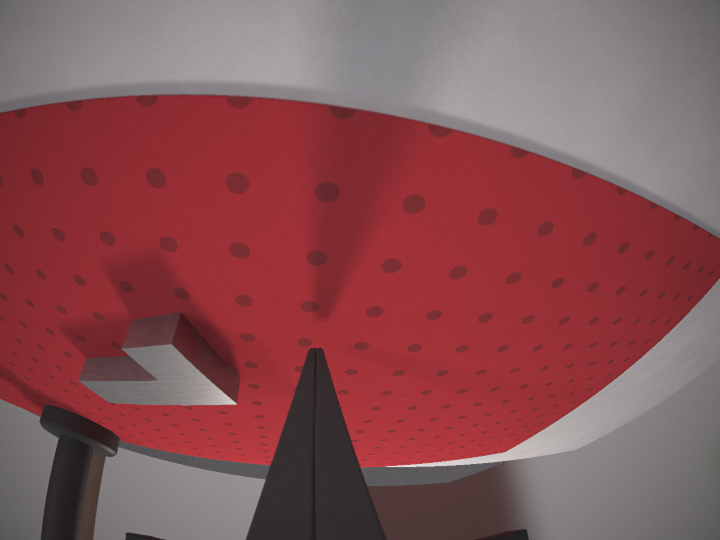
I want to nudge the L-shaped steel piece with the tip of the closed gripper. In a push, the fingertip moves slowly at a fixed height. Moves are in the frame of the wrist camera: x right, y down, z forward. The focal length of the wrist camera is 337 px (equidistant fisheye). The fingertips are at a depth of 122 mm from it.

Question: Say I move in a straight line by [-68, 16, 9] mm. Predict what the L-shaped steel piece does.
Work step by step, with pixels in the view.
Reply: The push goes from [316, 351] to [173, 371].
In the view, it goes mostly left.
The center of mass is at [154, 375].
The push's line passes through the center of mass.
Pushing left, through the center of mass, slides it with almost no turn.
Answer: It slides along with almost no turn.
